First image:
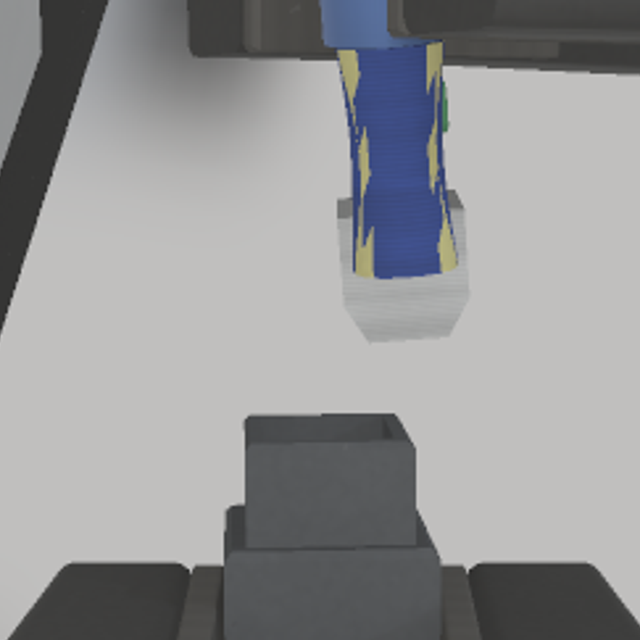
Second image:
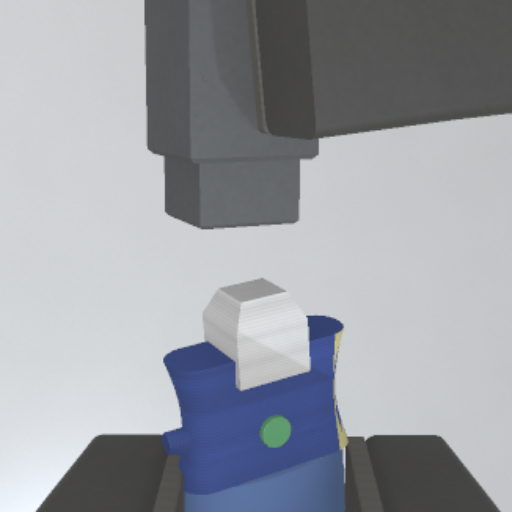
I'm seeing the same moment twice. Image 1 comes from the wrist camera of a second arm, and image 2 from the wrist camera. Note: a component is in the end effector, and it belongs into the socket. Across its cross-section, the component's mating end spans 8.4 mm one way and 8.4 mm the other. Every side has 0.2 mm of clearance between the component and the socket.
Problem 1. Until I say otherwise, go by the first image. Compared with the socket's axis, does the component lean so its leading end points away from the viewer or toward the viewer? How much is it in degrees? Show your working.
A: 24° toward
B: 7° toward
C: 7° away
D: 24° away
If it were straight, the component would be seen about 83° from end-on
It's seen about 76° from end-on
Its tail end leans 83 - 76 = 7° toward the viewer, so its leading end points away from the viewer
Answer: C

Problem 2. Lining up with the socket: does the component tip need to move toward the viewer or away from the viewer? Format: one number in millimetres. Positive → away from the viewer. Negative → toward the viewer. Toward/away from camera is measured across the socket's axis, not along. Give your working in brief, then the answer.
The first image: leading end at (407, 330), socket at (325, 427)
The second image: leading end at (252, 289), socket at (230, 219)
Let g be the gap along the axis, d the offset away from the first image's camera, and s the offset to the right in the first image
s ≈ 5.7 mm
In the first image it looks 6.7 mm out along the axis: 0.98 g + 0.19 d = 6.7
In the second image it looks 2.3 mm across the axis (right is positive): -0.89 d + 0.45 s = 2.3
Solving: g = 6.8 mm, d = 0.3 mm
Answer: -0.3

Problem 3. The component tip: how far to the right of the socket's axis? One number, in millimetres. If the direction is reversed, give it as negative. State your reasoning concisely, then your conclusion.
Leading end at (407, 330), socket at (325, 427)
Gap along the axis ≈ 6.8 mm
Pushed straight in, it lands at (407, 426)
Its miss has a component of 81.6 px to the right
Scale that way ≈ 14.22 px/mm
Offset = 81.6 / 14.22 = 5.7 mm
Answer: 5.7

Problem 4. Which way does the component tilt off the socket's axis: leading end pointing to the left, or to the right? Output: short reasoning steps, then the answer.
Leading end at (407, 330)
20 mm back along its center line: (386, 42)
If it were straight, that would be at (406, 41)
The difference has a component of 21.2 px to the left
At about 14.72 px/mm, that's 21.2 / 14.72 = 1.4 mm
Its tail end leans asin(1.4 / 20) = 4° that way, so its leading end points to the right
Answer: right

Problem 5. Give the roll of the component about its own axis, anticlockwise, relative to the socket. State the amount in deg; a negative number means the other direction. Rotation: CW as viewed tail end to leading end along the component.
-4

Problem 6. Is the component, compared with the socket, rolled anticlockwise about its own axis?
no

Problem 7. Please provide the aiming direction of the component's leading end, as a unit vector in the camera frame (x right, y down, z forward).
[0.08, 0.97, 0.21]

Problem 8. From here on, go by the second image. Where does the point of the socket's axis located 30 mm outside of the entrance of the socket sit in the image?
(231, 473)

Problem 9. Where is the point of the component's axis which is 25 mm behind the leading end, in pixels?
(266, 494)

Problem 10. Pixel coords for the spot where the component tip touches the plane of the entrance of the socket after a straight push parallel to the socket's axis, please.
(252, 226)

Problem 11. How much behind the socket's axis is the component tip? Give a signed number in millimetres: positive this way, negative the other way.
-5.2

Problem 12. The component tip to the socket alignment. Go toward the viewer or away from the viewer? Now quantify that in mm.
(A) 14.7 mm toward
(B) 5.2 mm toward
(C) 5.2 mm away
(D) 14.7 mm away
C
